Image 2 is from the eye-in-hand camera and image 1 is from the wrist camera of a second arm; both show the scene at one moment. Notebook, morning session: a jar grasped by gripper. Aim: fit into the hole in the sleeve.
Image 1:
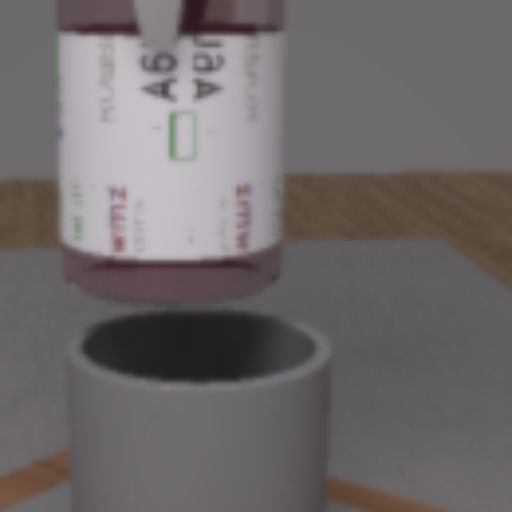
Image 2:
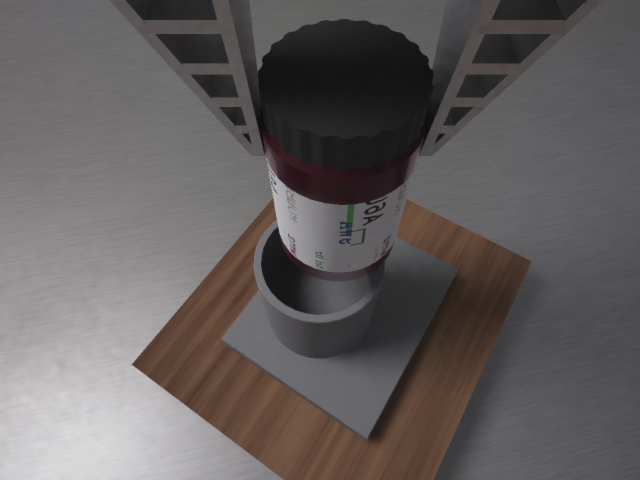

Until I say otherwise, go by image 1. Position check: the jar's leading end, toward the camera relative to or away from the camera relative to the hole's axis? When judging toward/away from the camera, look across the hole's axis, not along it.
away
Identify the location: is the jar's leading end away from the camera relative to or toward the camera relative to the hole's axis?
away
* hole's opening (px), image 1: (198, 344)
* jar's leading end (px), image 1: (171, 278)
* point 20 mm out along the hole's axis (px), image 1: (199, 255)
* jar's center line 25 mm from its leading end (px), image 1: (171, 167)
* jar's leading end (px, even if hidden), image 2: (337, 231)
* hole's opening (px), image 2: (319, 259)
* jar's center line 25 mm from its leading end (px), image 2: (339, 197)
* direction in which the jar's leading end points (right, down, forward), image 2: [0.01, 0.50, 0.87]
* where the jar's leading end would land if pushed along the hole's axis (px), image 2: (336, 245)
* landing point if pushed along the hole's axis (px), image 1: (171, 333)
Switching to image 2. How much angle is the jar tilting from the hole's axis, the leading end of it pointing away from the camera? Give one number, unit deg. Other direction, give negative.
0.0
